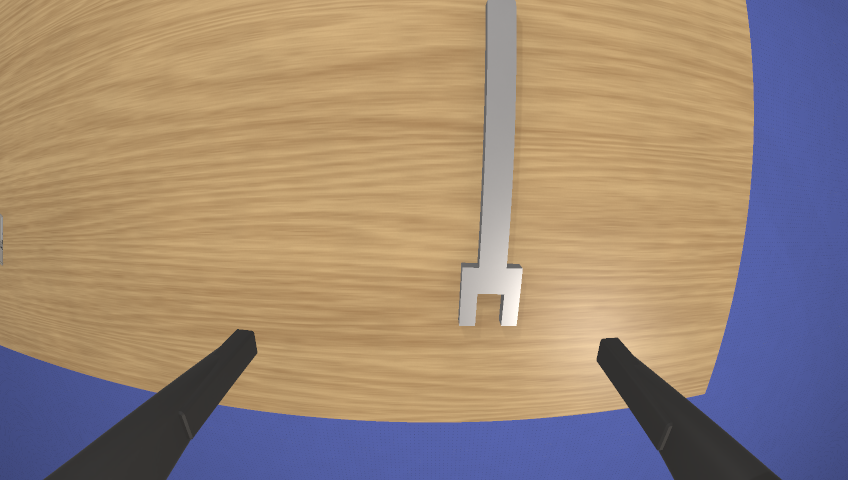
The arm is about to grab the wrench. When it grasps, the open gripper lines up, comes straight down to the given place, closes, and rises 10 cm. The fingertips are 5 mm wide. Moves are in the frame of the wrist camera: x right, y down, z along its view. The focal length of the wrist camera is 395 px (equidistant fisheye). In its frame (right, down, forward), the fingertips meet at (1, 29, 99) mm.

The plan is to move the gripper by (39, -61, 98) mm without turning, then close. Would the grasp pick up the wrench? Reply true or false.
true

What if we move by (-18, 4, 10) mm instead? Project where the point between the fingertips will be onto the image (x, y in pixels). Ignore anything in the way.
(364, 356)

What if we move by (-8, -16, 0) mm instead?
(396, 290)

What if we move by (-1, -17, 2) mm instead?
(422, 287)
